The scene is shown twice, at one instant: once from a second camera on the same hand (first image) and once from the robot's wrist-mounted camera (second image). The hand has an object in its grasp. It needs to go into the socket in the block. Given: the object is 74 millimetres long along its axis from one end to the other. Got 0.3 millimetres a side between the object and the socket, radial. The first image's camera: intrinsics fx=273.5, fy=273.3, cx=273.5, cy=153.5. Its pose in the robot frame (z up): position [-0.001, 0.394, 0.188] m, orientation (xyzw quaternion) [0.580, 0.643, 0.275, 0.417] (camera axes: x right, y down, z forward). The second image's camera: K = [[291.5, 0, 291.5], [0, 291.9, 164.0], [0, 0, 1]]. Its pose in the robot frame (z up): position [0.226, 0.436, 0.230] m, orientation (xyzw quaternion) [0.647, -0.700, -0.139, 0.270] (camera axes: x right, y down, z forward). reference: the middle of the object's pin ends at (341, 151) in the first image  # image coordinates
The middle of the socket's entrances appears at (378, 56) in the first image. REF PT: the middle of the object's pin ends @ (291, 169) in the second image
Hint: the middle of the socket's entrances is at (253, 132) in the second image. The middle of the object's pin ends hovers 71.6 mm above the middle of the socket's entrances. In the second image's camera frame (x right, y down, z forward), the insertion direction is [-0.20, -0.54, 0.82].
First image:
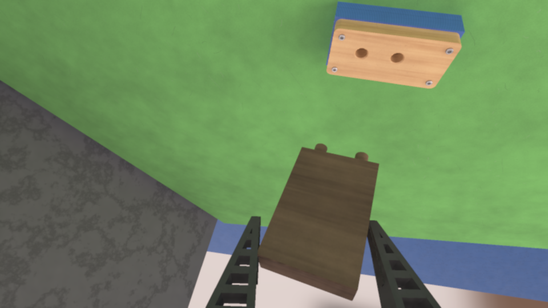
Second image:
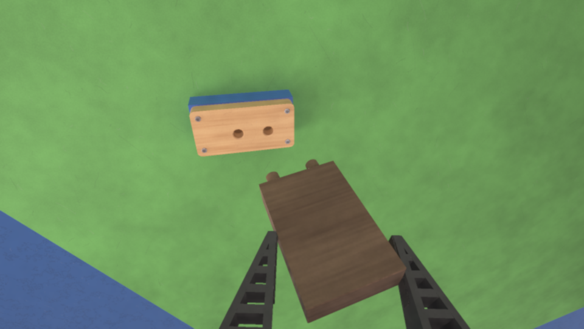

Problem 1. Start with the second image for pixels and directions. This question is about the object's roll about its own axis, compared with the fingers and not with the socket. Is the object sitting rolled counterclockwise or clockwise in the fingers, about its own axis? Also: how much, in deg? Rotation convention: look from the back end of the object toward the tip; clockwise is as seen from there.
8° counterclockwise
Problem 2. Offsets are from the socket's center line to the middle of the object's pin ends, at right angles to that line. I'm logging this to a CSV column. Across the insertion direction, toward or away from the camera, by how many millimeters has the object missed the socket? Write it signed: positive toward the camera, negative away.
8.9
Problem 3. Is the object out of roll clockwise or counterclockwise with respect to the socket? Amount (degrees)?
7° counterclockwise
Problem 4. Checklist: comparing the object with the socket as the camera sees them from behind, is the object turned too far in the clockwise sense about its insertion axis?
No
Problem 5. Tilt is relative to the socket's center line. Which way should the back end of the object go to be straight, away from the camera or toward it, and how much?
Toward the camera, 11 degrees.
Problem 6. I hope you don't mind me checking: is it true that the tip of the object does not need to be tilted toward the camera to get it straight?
Yes
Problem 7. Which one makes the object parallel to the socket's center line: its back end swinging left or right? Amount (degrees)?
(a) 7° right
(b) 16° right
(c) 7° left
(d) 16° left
c
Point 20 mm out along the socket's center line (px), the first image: (378, 77)
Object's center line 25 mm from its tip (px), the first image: (331, 185)
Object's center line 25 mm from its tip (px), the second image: (308, 202)
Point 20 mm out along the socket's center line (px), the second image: (256, 145)
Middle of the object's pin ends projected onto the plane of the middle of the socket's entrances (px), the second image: (273, 116)
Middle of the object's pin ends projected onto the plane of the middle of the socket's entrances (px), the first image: (351, 66)
